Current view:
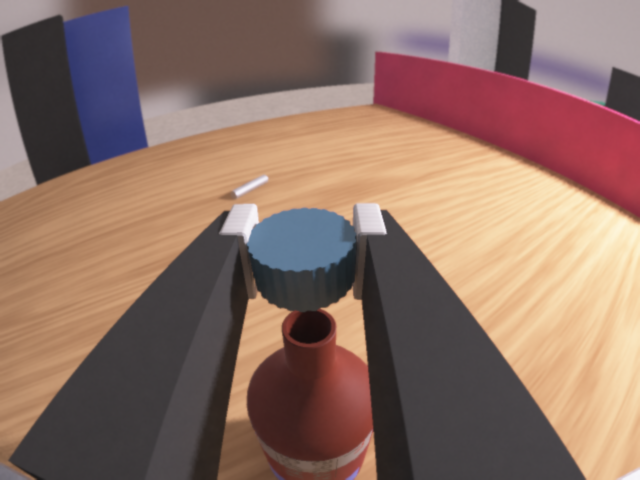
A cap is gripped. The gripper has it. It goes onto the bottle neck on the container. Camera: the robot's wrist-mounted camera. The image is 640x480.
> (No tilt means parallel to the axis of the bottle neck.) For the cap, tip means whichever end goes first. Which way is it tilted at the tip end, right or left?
right
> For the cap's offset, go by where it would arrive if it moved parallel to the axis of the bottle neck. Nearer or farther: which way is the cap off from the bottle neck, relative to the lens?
Nearer
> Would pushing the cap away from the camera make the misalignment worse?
No
